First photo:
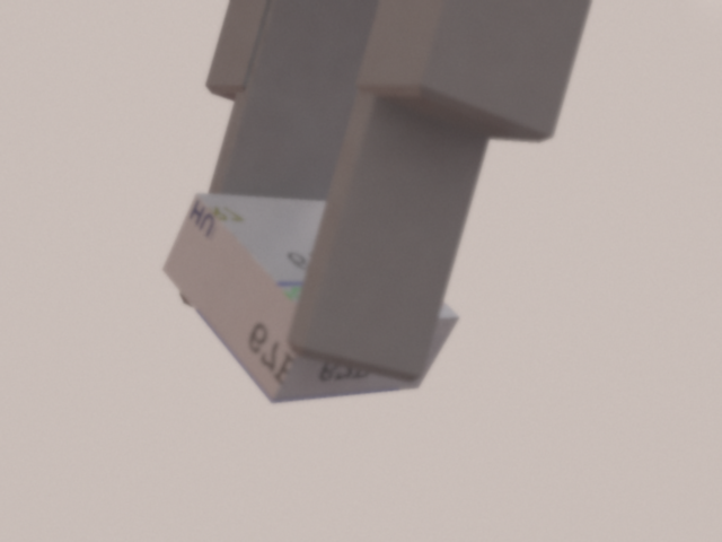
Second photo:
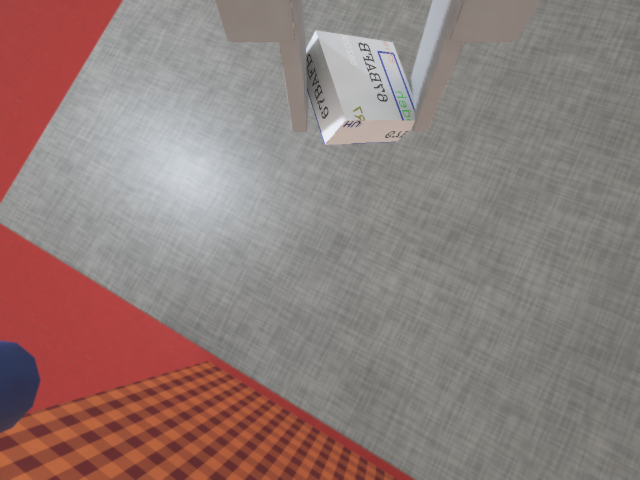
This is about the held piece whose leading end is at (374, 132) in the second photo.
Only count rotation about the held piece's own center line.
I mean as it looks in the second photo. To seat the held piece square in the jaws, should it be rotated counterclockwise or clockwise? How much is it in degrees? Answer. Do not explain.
28.0° counterclockwise
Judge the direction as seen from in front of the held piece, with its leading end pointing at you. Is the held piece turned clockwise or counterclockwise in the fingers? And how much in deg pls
28.0° clockwise
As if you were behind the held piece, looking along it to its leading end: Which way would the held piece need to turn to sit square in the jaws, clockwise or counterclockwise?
clockwise
